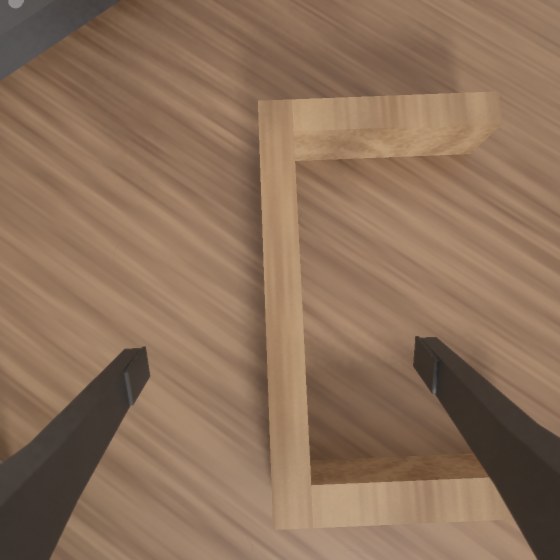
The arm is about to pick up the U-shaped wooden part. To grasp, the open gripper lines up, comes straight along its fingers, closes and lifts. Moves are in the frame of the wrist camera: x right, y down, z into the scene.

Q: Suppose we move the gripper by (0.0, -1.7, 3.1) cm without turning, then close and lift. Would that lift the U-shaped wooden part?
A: Yes.

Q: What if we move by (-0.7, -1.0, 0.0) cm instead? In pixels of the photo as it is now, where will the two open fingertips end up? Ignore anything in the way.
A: (128, 329) and (393, 319)
